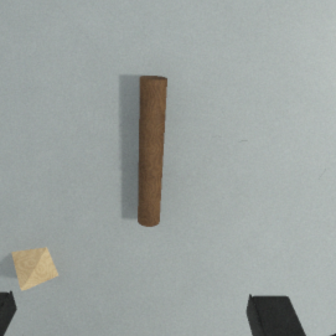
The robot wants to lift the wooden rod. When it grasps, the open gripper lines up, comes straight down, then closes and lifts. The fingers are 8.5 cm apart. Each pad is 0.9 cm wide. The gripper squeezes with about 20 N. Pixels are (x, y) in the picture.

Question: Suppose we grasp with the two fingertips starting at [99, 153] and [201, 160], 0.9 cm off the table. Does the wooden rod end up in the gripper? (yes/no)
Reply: yes
